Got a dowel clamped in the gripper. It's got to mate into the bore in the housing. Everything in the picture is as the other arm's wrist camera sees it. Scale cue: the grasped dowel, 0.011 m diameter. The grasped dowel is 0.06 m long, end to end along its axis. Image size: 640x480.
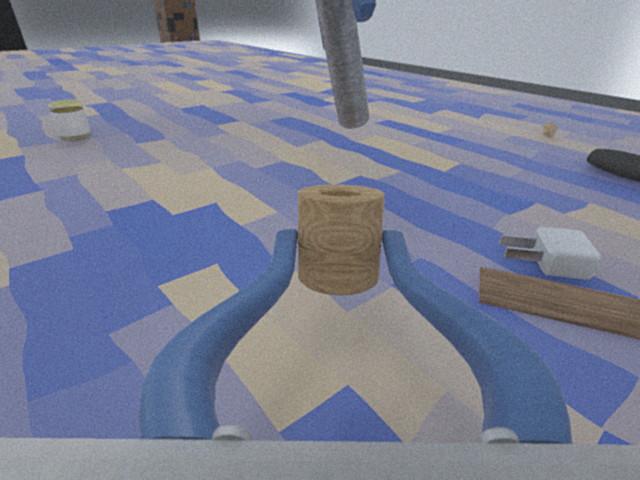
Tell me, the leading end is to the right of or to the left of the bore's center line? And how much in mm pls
Right, 3.6 mm
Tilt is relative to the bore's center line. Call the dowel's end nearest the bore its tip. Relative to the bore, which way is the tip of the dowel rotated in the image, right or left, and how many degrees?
Right, 12 degrees
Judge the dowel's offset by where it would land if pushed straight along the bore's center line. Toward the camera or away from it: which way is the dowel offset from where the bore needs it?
Away
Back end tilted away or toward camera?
toward
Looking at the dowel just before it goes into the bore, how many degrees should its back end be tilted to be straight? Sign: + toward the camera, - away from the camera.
-21°
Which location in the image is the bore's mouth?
[341, 191]
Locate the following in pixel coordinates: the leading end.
[354, 123]
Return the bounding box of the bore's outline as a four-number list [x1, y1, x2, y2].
[320, 188, 361, 195]
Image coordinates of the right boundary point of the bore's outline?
[361, 192]
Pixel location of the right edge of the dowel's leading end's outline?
[366, 121]
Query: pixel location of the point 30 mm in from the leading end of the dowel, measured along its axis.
[339, 29]
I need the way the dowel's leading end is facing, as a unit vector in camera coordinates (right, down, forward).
[0.21, 0.77, 0.61]
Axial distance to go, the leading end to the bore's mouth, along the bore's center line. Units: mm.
19.9 mm
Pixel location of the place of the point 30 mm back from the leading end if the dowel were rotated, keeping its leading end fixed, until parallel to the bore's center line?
[358, 27]
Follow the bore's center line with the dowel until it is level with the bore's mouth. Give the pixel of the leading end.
[352, 180]
